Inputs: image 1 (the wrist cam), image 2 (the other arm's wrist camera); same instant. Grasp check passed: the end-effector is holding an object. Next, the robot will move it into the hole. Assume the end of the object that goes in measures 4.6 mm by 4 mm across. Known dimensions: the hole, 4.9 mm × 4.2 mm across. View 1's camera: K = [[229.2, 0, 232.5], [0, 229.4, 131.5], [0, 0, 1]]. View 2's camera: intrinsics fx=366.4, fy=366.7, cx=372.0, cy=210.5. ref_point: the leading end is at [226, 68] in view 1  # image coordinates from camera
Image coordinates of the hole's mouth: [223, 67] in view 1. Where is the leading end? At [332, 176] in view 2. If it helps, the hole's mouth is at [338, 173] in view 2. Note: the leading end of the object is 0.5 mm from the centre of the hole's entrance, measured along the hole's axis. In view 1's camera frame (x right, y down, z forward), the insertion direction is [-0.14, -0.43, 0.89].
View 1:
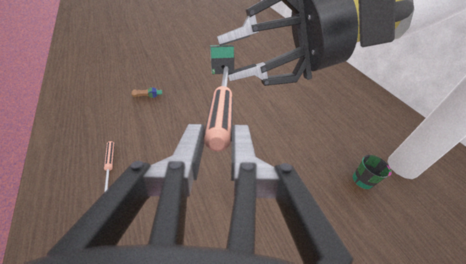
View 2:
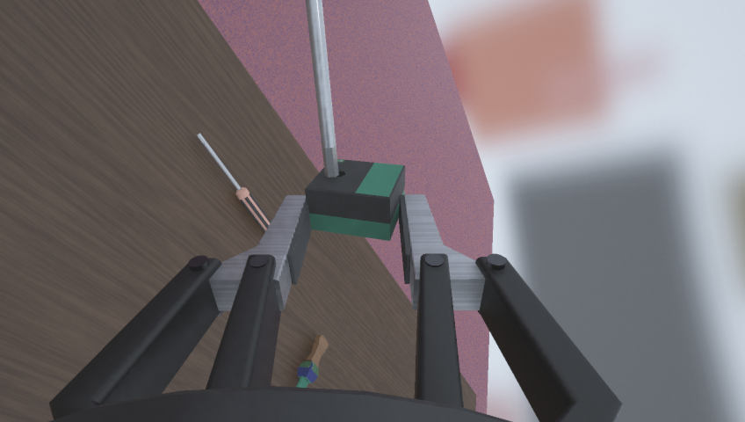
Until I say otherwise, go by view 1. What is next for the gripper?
Tilt the object's back end 8 deg right and 5 deg up in the image, pivoting on its leading end. Turn it 17 deg clockwise, as seen from its back end. Shift the object 3.1 mm left and 1.1 mm up in the image. Then guide it straight in.
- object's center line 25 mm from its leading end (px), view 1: [225, 75]
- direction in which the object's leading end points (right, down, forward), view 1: [0.01, -0.51, 0.86]
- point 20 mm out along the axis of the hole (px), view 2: [334, 115]
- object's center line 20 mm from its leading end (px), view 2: [325, 114]
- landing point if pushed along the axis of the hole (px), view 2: [332, 177]
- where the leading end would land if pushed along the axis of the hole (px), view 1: [226, 68]
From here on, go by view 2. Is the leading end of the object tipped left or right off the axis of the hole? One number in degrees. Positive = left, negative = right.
-1
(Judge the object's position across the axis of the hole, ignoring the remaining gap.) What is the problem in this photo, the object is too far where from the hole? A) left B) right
A
